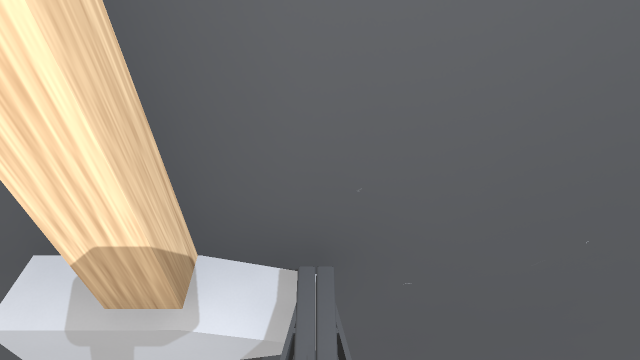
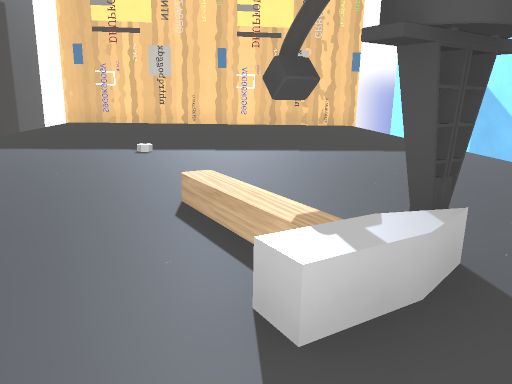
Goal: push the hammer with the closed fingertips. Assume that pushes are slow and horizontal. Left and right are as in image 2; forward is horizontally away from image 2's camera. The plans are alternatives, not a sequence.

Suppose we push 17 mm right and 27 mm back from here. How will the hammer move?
It slides, and turns clockwise by about 20° (seen from above).

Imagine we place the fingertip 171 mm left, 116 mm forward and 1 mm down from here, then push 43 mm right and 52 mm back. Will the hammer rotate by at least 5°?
No

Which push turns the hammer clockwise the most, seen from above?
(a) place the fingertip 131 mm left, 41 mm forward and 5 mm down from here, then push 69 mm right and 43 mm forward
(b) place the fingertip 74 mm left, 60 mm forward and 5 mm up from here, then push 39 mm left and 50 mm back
(a)

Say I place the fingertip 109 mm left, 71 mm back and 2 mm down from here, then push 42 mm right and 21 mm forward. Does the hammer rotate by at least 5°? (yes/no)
no

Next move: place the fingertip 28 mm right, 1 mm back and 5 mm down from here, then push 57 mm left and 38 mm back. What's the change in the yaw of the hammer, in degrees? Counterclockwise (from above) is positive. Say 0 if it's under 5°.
-10

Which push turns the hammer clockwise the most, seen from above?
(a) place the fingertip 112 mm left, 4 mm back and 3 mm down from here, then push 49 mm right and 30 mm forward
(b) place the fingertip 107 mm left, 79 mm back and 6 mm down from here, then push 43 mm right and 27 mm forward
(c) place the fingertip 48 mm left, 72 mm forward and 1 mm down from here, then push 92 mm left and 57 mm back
(a)

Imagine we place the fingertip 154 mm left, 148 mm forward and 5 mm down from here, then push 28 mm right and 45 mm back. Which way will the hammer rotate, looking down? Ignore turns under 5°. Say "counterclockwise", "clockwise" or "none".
none

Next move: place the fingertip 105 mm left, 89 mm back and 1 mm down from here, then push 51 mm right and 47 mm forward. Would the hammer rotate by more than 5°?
No.

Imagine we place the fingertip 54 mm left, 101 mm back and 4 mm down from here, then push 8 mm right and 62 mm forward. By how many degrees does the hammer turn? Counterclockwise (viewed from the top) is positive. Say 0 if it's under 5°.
0

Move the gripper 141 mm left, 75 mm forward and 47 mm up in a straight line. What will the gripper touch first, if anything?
Nothing
